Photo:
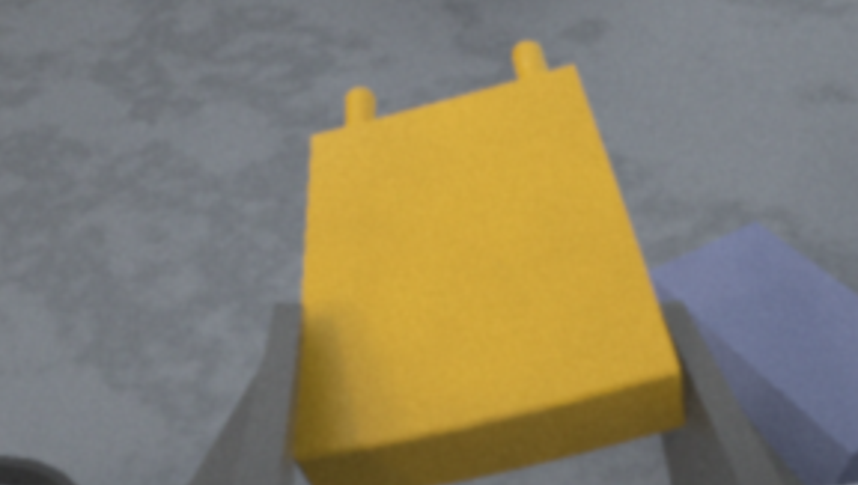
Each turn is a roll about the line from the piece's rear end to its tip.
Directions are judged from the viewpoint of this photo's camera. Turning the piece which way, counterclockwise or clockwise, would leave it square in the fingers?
clockwise

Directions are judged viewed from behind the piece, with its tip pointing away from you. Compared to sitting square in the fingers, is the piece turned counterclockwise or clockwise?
counterclockwise

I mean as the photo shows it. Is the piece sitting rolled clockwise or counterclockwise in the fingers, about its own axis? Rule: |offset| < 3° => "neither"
counterclockwise

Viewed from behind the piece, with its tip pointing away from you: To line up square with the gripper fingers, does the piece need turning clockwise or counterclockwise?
clockwise
